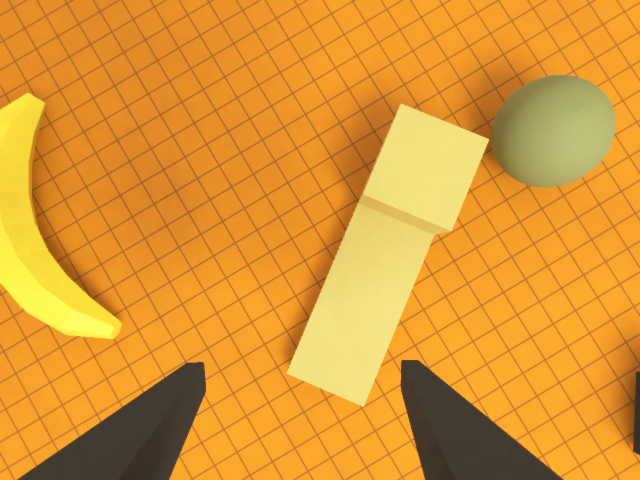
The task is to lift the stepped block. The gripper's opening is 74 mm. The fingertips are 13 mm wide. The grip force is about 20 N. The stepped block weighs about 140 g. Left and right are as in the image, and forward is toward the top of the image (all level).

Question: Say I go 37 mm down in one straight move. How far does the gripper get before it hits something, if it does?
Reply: All the way
